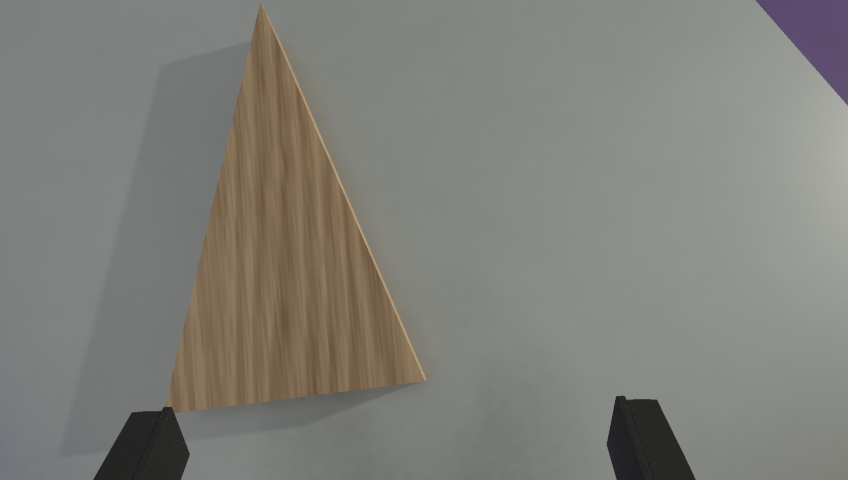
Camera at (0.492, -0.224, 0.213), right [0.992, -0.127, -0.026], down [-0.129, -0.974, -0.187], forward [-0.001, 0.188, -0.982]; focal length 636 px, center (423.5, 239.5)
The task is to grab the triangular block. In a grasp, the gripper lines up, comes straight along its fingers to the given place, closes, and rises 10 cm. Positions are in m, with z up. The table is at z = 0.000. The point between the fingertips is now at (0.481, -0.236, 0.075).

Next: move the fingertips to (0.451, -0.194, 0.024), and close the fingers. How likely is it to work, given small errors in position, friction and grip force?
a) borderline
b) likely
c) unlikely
a

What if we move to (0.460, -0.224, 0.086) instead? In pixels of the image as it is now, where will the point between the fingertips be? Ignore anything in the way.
(277, 383)

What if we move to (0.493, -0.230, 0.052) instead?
(447, 383)

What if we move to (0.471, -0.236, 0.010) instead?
(377, 408)

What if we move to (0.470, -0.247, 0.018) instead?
(376, 448)
